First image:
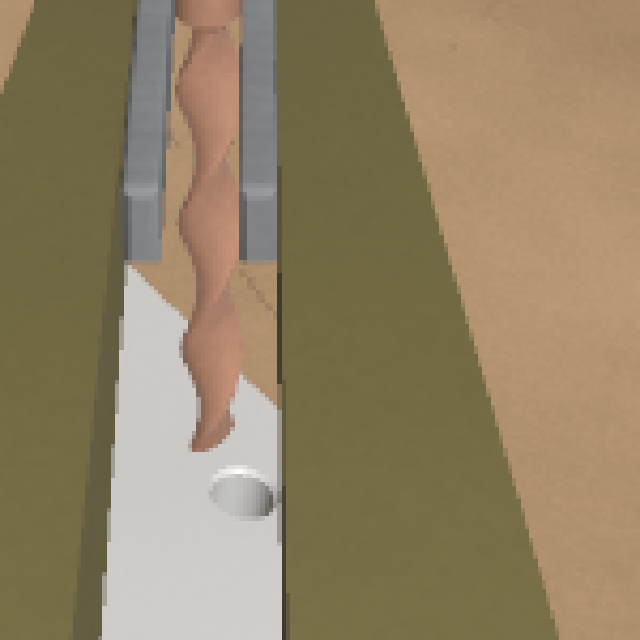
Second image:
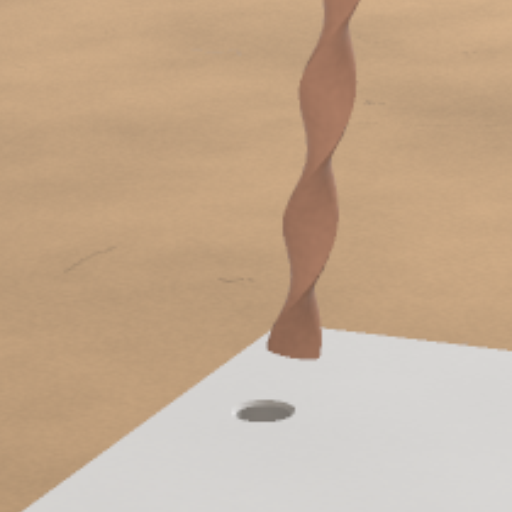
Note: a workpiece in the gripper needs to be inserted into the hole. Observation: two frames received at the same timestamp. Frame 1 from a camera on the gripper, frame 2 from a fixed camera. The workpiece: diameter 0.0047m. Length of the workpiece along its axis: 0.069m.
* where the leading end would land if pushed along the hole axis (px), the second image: (293, 420)
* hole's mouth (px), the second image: (263, 410)
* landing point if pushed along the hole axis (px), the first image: (199, 498)
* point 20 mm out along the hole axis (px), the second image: (260, 191)
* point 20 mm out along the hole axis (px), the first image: (286, 283)
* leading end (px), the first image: (212, 434)

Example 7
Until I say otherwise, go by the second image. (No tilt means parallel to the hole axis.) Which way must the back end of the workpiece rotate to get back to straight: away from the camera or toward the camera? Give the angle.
Away from the camera, 7°

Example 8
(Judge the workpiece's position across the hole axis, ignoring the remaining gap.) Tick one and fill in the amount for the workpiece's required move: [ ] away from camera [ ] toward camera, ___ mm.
Away from camera, 2.5 mm

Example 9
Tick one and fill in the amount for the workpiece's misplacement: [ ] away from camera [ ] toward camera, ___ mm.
Toward camera, 2.5 mm
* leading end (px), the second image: (293, 352)
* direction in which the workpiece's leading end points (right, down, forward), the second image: [-0.05, 0.87, 0.50]

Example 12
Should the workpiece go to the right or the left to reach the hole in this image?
The left

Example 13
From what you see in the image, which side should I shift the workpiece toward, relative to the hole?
The left
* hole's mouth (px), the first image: (243, 492)
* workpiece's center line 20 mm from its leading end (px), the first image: (209, 224)

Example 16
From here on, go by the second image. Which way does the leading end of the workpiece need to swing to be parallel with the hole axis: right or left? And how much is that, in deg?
right, 7°
